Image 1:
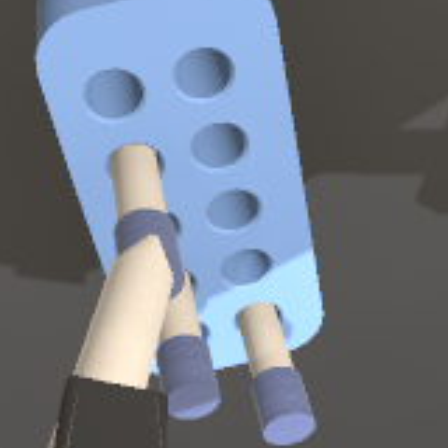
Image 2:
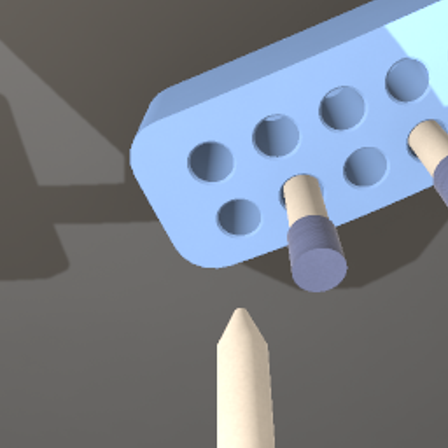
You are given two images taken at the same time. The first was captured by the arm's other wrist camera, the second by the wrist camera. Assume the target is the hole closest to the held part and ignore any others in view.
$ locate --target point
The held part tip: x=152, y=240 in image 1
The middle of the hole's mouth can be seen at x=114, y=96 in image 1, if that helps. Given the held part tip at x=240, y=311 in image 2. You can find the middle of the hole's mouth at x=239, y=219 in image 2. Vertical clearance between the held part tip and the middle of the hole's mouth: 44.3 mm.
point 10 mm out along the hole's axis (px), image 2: x=239, y=238

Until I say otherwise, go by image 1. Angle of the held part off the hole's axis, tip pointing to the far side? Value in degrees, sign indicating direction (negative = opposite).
3
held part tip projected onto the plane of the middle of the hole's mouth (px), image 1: x=129, y=99
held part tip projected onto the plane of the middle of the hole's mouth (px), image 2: x=240, y=209

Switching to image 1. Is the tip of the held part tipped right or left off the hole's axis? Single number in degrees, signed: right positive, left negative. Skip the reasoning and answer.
17
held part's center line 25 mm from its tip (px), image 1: x=120, y=346
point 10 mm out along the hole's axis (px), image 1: x=117, y=123
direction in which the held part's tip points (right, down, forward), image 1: [0.11, -0.40, 0.91]

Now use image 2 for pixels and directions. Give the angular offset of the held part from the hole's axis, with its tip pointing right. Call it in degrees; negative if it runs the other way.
-2

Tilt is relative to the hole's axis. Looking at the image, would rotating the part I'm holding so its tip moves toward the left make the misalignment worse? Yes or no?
Yes

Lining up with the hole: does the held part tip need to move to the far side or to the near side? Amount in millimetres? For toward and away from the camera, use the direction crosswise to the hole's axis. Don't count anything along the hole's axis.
far side, 3.2 mm

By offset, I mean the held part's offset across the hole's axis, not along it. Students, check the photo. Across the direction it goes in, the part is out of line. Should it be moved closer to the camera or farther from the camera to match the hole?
Farther
